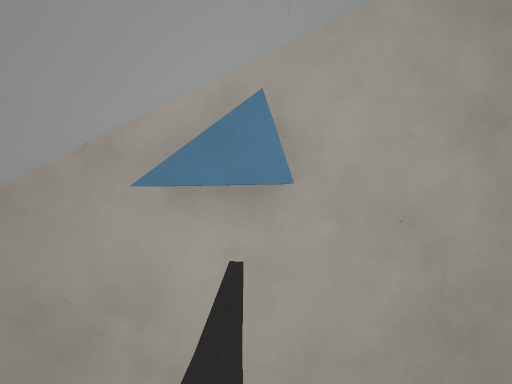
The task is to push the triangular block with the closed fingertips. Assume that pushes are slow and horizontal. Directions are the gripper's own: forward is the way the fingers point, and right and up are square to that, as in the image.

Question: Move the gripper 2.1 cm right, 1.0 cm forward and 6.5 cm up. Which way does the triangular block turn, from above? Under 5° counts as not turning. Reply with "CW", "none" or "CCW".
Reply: CCW

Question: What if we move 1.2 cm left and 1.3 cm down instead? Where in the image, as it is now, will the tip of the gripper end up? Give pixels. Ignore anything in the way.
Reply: [217, 286]

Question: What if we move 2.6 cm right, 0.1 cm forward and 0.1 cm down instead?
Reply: [280, 269]
